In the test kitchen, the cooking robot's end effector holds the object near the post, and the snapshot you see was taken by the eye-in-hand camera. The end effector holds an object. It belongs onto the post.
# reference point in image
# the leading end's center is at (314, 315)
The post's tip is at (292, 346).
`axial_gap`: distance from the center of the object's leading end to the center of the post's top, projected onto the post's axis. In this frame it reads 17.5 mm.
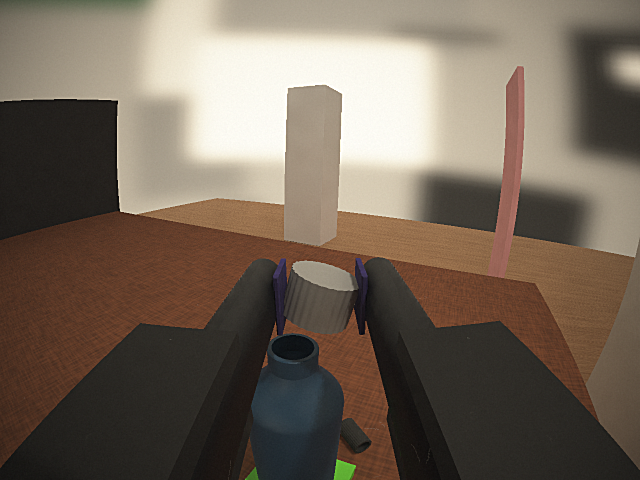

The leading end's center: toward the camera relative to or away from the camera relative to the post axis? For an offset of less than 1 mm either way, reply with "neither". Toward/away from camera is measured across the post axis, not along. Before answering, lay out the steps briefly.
Leading end at (314, 315), post at (292, 346)
Gap along the axis ≈ 17.5 mm
Pushed straight on, it lands at (313, 351)
Its miss has a component of 4.7 px toward the camera
Scale that way ≈ 1.43 px/mm
Offset = 4.7 / 1.43 = 3.3 mm
Final answer: Toward

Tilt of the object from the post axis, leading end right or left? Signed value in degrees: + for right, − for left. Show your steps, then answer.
Leading end at (314, 315)
10 mm back along its center line: (321, 291)
If it were straight, that would be at (315, 291)
The difference has a component of 6.5 px right
At about 2.73 px/mm, that's 6.5 / 2.73 = 2.4 mm
Its tail end leans asin(2.4 / 10) = 14° that way, so its leading end points left
Final answer: -14

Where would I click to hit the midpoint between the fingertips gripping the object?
(320, 284)

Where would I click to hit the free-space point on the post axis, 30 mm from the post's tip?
(292, 281)

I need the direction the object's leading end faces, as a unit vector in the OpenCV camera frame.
[-0.27, 0.94, 0.22]
